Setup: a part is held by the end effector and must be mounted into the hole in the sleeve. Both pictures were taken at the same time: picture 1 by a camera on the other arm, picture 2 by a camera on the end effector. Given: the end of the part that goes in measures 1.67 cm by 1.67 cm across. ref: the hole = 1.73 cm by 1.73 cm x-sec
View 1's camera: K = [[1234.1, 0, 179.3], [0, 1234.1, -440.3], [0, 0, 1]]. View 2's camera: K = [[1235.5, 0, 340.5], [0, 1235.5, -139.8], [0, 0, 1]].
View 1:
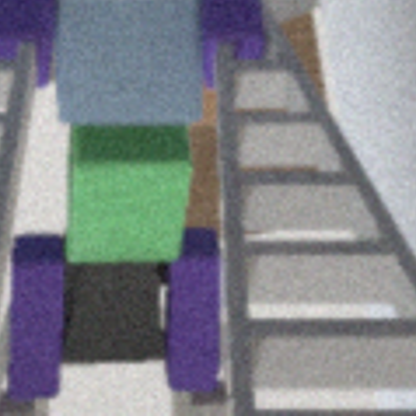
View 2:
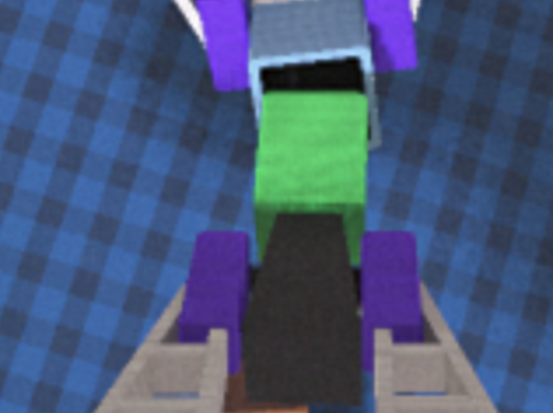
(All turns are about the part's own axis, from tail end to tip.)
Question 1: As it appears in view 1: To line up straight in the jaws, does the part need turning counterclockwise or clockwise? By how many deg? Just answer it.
0°
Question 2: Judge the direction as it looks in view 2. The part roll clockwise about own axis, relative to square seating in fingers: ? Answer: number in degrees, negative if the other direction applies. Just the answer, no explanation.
0
